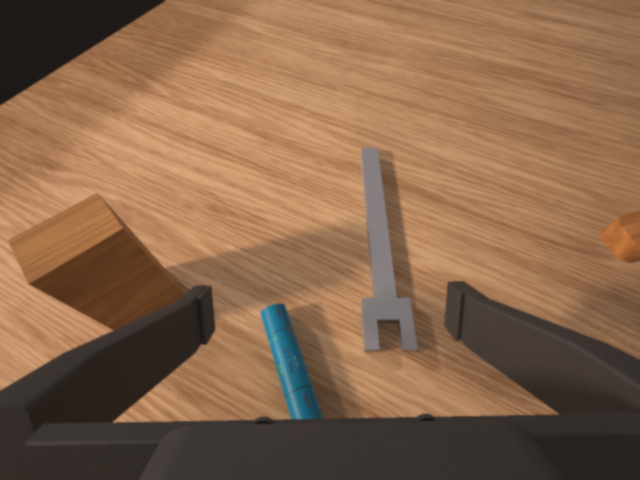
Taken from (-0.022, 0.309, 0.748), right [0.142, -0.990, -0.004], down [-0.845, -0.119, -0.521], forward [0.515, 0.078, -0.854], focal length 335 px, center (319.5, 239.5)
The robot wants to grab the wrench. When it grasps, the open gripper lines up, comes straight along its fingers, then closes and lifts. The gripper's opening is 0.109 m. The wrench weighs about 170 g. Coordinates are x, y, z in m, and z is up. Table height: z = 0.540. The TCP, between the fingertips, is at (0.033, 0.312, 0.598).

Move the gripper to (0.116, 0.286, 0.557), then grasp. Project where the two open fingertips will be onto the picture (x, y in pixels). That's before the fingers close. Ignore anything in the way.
(302, 221) and (458, 218)

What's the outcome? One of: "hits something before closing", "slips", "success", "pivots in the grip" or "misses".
misses

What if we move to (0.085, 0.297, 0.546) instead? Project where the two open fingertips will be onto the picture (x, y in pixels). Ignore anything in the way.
(280, 264) and (440, 262)

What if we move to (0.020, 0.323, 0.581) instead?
(195, 342) and (415, 338)

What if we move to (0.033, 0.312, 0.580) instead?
(223, 319) and (434, 316)

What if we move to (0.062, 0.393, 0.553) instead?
(126, 272) and (295, 270)
